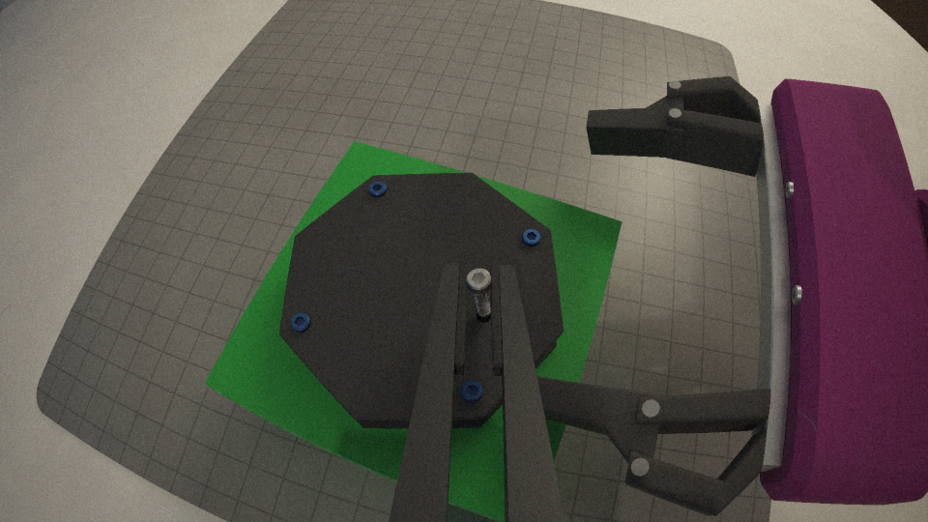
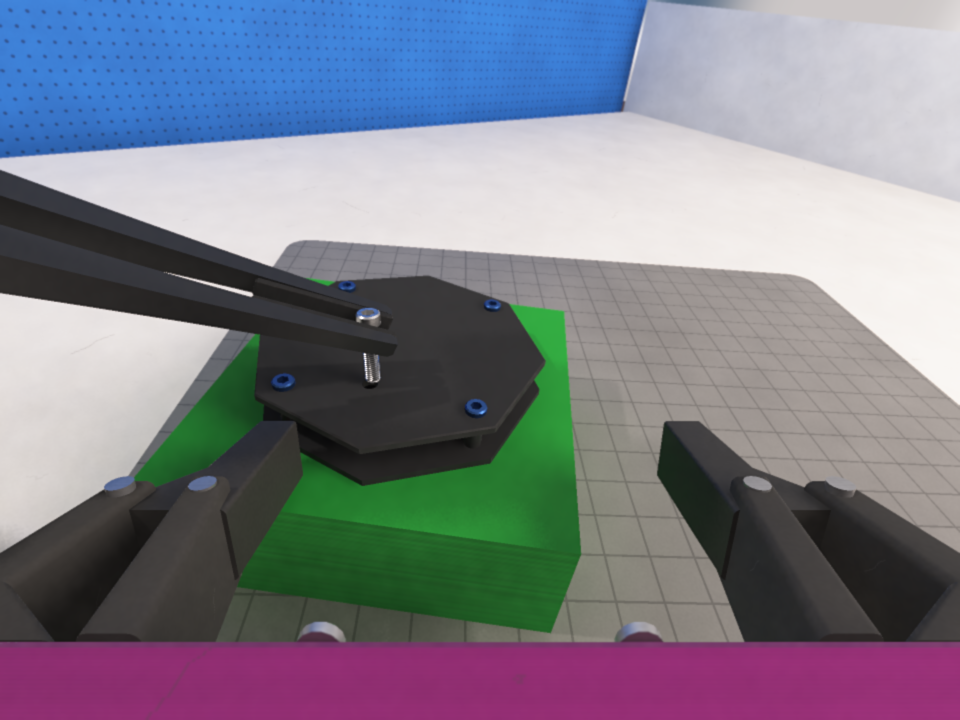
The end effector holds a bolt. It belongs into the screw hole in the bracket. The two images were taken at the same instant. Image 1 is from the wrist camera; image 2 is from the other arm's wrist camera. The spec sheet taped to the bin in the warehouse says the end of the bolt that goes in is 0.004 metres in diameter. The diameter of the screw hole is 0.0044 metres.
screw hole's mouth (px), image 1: (483, 316)
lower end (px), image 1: (483, 310)
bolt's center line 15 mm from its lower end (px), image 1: (480, 287)
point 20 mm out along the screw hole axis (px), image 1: (486, 284)
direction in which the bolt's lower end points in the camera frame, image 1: [0.10, 0.49, 0.87]
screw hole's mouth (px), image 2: (370, 383)
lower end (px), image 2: (373, 379)
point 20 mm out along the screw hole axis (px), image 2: (366, 324)
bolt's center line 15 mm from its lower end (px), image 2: (369, 331)
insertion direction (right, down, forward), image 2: [-0.09, 0.79, 0.60]
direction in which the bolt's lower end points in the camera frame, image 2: [-0.05, 0.85, 0.53]
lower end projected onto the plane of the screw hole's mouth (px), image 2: (373, 383)
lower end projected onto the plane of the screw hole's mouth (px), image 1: (483, 313)
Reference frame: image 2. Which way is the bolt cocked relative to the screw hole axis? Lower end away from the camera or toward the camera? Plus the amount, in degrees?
toward, 6°
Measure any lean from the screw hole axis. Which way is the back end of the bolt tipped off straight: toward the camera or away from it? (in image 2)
The back end is tipped away from the camera.
